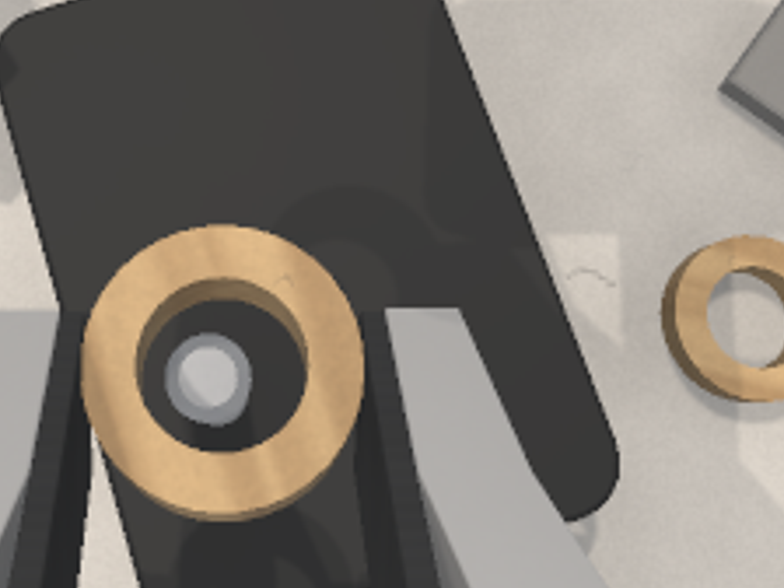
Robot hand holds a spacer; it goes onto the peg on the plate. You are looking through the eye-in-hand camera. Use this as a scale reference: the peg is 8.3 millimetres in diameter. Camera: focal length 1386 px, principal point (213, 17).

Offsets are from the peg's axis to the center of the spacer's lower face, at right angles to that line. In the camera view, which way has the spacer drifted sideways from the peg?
To the right
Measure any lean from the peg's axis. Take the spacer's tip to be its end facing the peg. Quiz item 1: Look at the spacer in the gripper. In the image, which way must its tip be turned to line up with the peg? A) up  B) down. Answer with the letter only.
A
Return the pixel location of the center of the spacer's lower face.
(223, 380)
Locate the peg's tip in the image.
(208, 377)
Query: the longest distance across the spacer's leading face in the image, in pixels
272 px
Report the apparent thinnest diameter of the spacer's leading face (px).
266 px
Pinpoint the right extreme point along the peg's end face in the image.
(237, 377)
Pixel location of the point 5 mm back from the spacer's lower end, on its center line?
(222, 369)
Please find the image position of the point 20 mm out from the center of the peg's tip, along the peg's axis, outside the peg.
(202, 368)
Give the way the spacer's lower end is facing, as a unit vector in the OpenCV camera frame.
[0.03, 0.43, 0.90]
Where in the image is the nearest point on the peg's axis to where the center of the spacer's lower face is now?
(206, 375)
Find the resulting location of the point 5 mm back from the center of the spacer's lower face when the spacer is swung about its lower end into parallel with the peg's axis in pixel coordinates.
(223, 378)
